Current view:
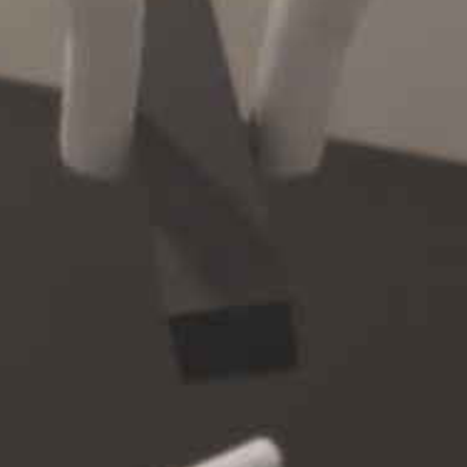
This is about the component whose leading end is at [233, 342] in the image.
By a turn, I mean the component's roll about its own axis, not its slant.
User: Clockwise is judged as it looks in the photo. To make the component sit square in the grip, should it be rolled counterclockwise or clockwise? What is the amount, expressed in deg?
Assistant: clockwise, 13°
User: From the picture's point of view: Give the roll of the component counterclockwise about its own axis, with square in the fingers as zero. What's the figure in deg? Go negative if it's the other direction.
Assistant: 13
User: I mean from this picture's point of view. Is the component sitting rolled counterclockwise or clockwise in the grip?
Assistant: counterclockwise
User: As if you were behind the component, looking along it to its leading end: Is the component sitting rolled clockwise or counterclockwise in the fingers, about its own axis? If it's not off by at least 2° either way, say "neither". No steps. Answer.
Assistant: clockwise
